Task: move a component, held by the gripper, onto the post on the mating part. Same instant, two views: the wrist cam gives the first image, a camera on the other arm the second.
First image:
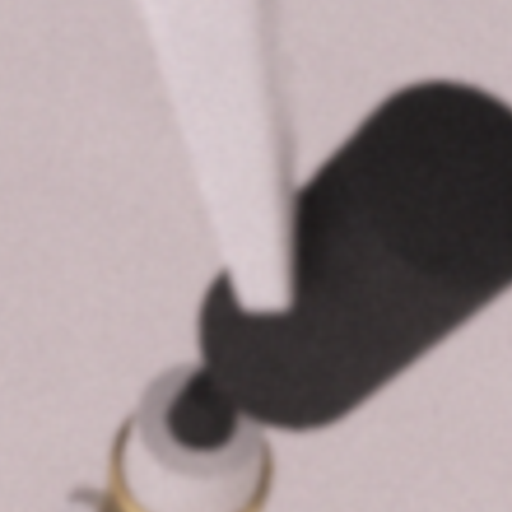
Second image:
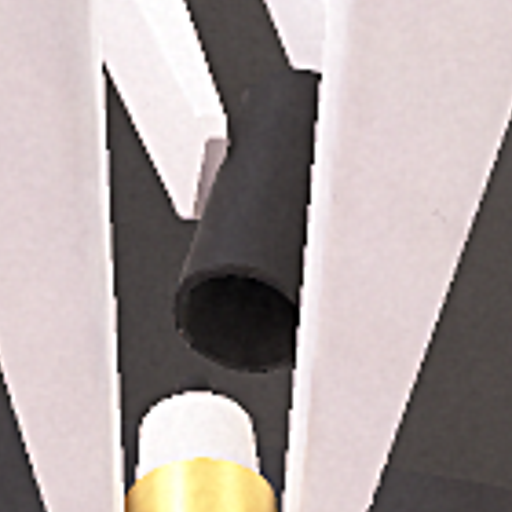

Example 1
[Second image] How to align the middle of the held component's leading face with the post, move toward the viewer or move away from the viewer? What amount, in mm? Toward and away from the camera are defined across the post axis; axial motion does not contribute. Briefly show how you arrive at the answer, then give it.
The second image: leading end at (242,322), post at (194,387)
The first image: leading end at (287,341), post at (208,387)
Let g be the gap along the axis, d the offset away from the second image's camera, and s the offset to the right in the second image
s ≈ 4.7 mm
In the second image it looks 5.9 mm out along the axis: 0.69 g - 0.72 d + 0.02 s = 5.9
In the first image it looks 4.4 mm out along the axis: 0.42 g + 0.9 d - 0.07 s = 4.4
Solving: g = 9.3 mm, d = 0.9 mm
Final answer: Toward, 0.9 mm

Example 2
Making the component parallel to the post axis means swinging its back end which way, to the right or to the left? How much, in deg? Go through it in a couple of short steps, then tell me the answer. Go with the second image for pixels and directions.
Leading end at (242,322)
20 mm back along its center line: (284,185)
If it were straight, that would be at (233,189)
The difference has a component of 50.8 px to the right
At about 9.91 px/mm, that's 50.8 / 9.91 = 5.1 mm
Its back end leans asin(5.1 / 20) = 15° that way, so its leading end points to the left
Final answer: Left, 15 deg

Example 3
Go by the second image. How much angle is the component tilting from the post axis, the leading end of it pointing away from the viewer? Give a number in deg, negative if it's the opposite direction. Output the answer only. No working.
2

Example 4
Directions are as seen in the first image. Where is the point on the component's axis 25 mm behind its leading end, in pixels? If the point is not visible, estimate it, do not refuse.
(428,212)

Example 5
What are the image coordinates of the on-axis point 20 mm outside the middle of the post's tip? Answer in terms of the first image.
(234,263)

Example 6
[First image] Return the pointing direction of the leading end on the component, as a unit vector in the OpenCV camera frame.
[-0.43, 0.34, 0.84]

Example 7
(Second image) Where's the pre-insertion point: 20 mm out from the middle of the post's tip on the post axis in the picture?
(188,245)

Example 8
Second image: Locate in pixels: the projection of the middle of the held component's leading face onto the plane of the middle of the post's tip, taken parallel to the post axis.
(247,391)

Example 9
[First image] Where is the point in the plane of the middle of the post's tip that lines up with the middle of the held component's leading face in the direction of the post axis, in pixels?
(272,394)
